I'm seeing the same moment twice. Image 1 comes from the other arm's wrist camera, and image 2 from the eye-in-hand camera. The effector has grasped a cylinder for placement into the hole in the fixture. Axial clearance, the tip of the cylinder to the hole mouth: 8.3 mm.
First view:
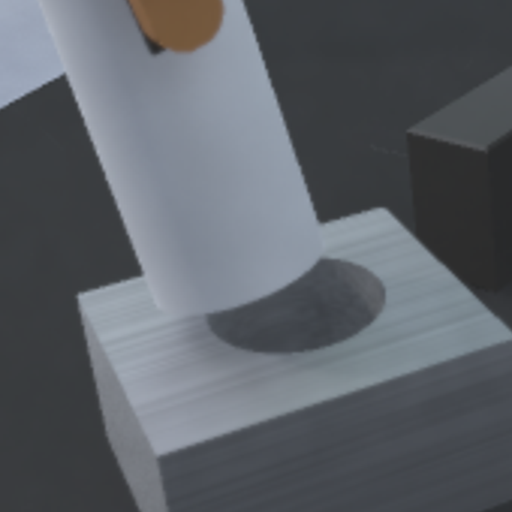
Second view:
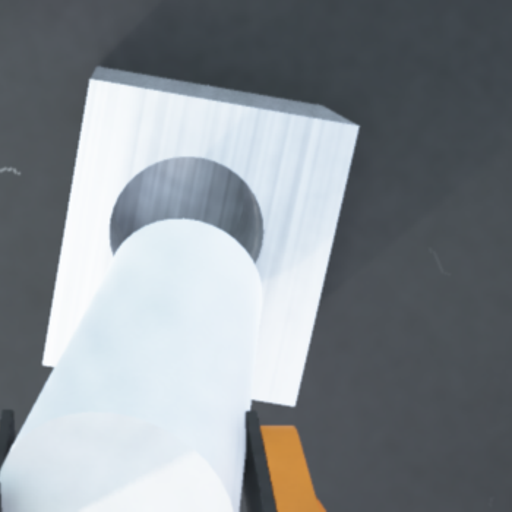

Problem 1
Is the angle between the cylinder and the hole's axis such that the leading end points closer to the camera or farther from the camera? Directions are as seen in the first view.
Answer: Closer

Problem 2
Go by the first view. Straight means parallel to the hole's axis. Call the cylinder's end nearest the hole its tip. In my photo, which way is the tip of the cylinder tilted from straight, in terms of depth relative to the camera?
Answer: Toward the camera

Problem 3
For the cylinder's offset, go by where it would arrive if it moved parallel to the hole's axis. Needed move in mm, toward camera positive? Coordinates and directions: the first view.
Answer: -2.5 mm

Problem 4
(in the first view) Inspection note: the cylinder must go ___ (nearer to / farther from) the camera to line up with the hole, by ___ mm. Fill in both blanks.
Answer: Farther from, 2.5 mm

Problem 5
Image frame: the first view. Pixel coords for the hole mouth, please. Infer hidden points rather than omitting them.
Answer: (296, 302)

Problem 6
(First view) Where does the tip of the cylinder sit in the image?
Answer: (239, 269)

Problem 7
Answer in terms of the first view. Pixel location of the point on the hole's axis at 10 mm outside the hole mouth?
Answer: (287, 243)

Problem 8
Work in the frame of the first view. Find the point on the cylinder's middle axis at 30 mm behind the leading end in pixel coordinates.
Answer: (169, 75)

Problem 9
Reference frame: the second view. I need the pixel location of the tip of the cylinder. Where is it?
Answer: (183, 291)

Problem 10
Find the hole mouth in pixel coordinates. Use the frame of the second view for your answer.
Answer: (186, 232)

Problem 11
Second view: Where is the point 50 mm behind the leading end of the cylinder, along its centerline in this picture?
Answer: (120, 494)

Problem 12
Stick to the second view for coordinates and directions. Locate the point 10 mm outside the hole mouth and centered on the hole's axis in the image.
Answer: (190, 249)

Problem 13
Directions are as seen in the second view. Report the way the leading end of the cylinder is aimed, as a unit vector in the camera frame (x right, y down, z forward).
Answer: [0.20, -0.29, 0.93]

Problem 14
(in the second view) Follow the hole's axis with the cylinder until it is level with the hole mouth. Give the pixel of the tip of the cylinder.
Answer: (180, 275)

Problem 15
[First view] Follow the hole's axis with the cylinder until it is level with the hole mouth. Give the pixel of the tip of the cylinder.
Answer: (247, 319)
